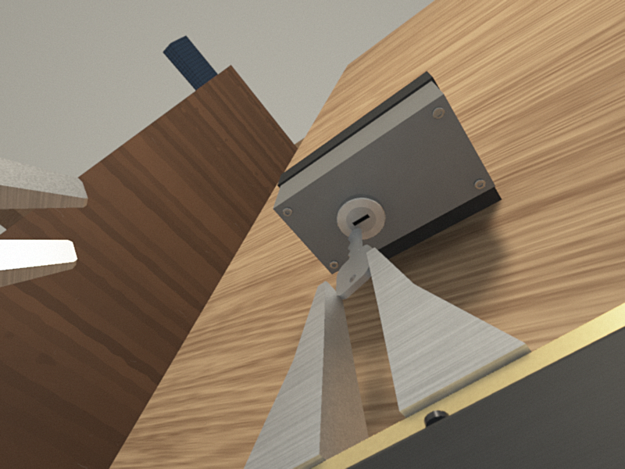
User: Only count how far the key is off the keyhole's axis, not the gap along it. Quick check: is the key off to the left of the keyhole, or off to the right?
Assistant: It's off to the left.
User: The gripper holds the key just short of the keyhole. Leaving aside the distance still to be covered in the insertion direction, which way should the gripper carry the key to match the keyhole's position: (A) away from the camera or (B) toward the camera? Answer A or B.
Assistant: B
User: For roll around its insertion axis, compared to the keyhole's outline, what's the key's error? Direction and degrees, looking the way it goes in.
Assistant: Counterclockwise 14°
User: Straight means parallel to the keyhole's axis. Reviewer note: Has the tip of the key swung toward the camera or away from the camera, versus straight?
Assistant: The tip has swung 4° away from the camera.
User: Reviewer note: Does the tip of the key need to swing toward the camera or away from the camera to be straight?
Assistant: The tip needs to swing 4° toward the camera.
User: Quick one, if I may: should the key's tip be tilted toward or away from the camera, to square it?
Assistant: Toward
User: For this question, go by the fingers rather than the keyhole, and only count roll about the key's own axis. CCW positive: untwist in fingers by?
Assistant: -12°
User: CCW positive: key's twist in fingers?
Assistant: +12°
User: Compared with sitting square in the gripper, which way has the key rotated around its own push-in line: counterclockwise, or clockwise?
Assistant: It has rotated counterclockwise, by 12 degrees.
